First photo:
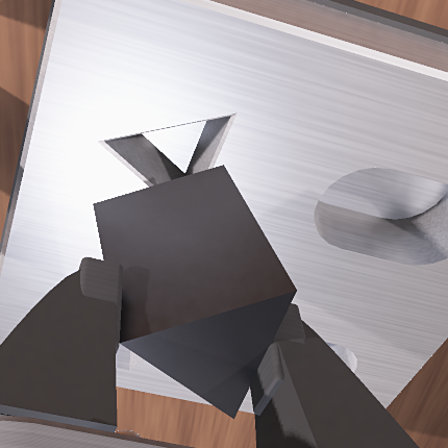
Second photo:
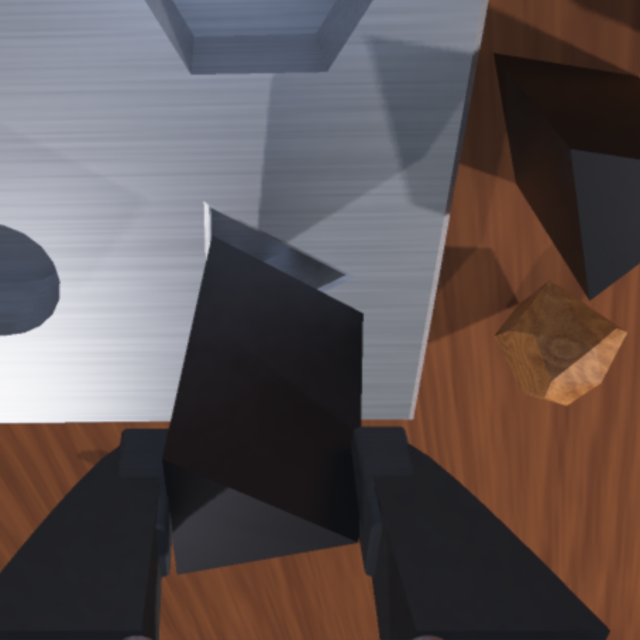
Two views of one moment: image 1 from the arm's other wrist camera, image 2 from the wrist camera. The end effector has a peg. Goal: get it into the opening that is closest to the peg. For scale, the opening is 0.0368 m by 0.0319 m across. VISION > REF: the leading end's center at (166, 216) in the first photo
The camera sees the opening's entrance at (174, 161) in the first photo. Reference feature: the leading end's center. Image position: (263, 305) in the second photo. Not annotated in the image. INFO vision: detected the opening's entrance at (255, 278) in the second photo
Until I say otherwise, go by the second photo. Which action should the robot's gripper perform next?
Tilt the peg's tail end 8° right and 8° closer to the camera, pivoting on its leading end. Move the peg 1.2 mm left and 5.5 mm farther from the camera. Then slide it straight in.
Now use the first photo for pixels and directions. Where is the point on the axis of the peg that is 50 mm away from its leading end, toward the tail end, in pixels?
(212, 339)
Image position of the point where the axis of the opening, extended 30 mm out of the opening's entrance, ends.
(177, 225)
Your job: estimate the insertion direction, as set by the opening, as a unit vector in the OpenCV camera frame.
[0.02, -0.62, 0.79]
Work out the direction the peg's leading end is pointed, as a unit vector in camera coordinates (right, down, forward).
[-0.15, -0.52, 0.84]
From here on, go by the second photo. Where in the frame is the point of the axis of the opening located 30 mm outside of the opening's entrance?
(260, 358)
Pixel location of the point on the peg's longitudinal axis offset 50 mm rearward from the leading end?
(234, 507)
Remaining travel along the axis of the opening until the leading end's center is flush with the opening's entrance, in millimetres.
19.4 mm
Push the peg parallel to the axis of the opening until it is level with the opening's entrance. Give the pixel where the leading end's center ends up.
(259, 257)
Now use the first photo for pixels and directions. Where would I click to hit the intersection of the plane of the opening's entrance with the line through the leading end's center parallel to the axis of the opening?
(165, 175)
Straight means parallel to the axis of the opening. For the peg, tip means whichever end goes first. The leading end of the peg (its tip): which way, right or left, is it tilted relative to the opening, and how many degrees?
Left, 10°
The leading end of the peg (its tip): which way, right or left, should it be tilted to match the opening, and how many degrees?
Right, 10°
